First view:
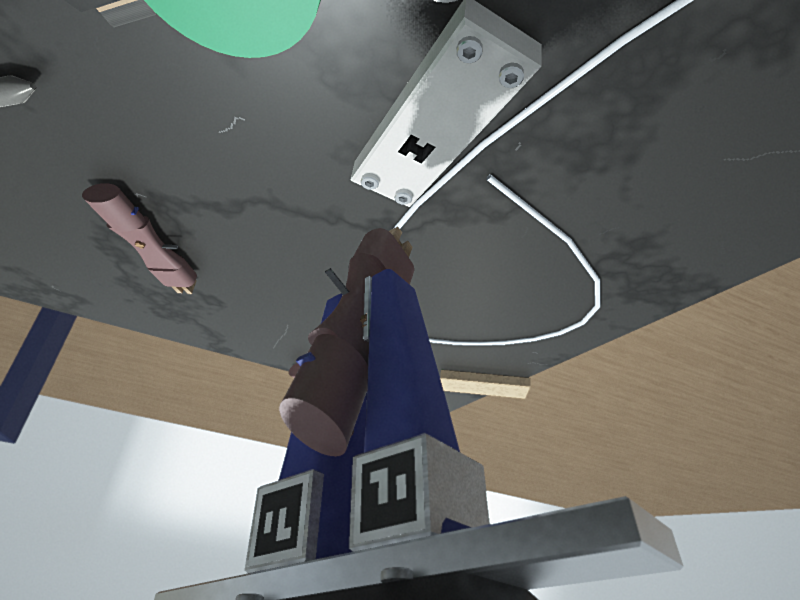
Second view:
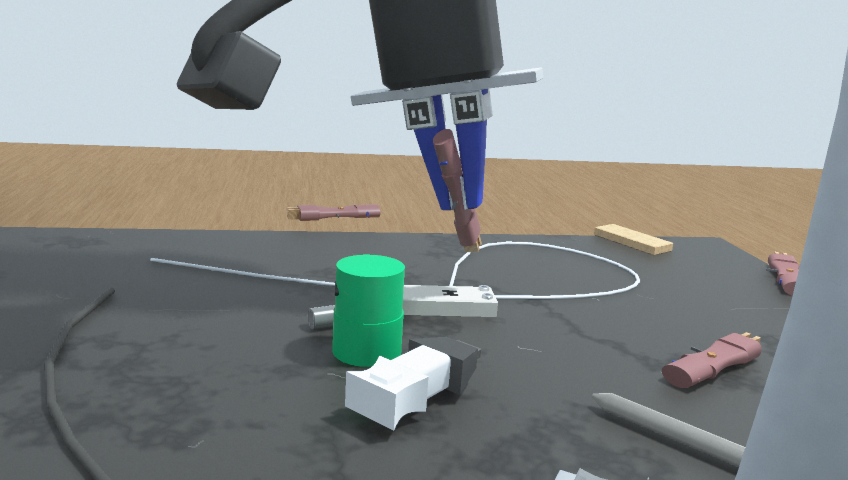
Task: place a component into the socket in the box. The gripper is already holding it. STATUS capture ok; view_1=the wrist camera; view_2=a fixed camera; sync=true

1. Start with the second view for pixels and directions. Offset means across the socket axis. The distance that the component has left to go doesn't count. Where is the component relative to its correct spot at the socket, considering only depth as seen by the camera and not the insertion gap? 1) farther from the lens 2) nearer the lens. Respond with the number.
1
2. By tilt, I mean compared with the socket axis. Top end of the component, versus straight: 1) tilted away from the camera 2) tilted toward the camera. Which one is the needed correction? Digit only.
1
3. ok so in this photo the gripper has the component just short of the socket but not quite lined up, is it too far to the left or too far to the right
too far to the right
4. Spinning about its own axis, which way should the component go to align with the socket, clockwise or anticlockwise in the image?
It should go anticlockwise.
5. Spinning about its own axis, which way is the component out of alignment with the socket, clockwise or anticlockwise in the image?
It's out clockwise.
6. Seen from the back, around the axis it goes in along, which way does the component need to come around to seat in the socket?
Counterclockwise
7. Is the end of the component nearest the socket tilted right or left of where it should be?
right
